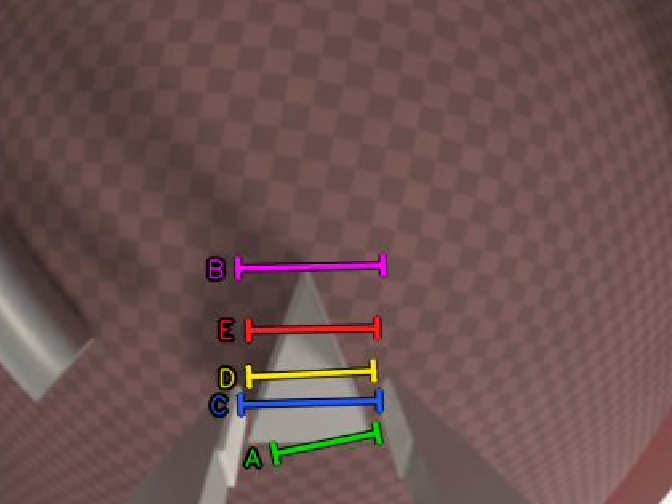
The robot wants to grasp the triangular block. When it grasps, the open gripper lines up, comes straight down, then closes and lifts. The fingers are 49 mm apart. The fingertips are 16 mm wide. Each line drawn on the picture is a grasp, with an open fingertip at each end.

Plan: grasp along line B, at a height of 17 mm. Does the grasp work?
Yes
